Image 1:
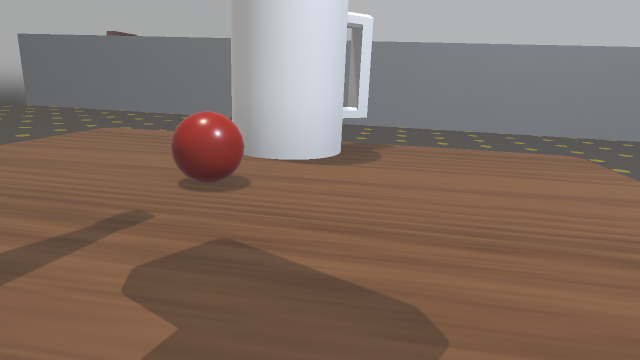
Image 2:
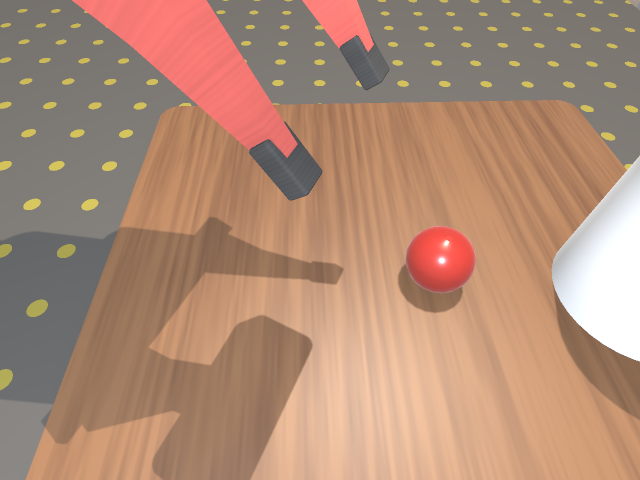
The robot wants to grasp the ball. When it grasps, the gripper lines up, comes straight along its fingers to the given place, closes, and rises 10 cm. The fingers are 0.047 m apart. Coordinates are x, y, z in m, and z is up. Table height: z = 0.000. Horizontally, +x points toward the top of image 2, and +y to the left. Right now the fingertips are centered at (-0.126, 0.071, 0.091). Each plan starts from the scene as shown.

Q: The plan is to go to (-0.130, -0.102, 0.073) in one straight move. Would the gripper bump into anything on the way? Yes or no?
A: Yes

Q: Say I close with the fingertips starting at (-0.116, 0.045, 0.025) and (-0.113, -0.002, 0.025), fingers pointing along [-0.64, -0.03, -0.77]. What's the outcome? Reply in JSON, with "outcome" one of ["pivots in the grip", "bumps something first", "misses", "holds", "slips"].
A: {"outcome": "slips"}

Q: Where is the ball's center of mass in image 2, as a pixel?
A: (439, 259)

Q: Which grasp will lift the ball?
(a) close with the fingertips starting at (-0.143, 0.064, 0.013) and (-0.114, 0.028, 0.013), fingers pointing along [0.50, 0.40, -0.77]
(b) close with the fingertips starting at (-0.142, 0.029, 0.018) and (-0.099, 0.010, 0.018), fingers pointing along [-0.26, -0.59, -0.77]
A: (b)

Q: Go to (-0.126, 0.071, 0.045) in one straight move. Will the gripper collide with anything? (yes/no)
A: no

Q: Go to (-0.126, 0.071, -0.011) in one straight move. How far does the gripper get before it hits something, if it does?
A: About 0.090 m
